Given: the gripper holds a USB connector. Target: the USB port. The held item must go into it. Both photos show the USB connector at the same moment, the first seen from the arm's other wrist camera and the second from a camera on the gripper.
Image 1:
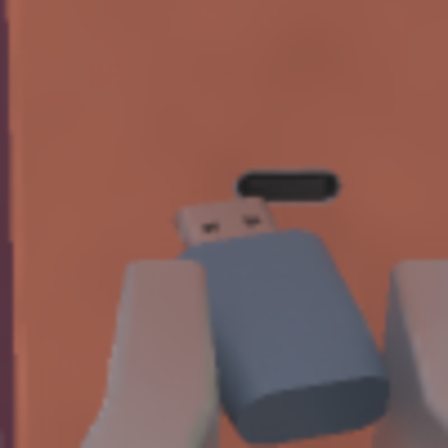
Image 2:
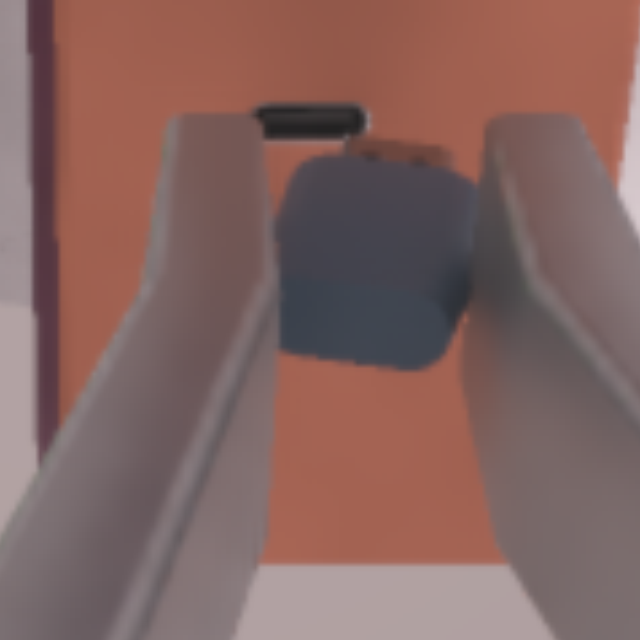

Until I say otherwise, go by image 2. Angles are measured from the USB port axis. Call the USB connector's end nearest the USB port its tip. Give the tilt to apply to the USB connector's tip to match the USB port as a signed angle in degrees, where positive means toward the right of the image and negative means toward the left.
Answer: -12°

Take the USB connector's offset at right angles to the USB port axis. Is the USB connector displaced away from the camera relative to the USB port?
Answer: Yes

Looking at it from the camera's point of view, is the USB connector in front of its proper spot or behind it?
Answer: behind

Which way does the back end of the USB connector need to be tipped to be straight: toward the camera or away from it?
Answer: The back end needs to be tipped away from the camera.

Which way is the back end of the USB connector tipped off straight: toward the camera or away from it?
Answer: The back end is tipped toward the camera.

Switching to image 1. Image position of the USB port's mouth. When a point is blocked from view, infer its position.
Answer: [287, 186]

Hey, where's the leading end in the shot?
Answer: [218, 211]

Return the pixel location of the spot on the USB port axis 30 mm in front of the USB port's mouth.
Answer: [327, 397]

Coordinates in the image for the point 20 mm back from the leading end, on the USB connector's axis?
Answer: [296, 370]

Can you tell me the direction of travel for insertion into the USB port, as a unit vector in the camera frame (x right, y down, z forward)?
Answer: [0.00, -0.53, 0.85]

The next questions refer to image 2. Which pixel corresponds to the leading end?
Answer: [398, 154]

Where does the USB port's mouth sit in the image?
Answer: [308, 121]

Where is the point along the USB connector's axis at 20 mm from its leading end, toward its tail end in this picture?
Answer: [361, 289]

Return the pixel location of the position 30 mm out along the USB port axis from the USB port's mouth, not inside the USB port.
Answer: [345, 383]

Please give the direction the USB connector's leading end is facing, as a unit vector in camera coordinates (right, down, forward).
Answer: [0.24, -0.40, 0.88]

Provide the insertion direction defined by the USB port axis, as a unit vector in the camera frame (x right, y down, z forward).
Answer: [0.00, -0.53, 0.85]

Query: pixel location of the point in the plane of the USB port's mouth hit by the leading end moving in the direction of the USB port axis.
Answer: [392, 123]

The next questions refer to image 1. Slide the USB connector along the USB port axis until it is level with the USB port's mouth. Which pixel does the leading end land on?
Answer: [215, 185]
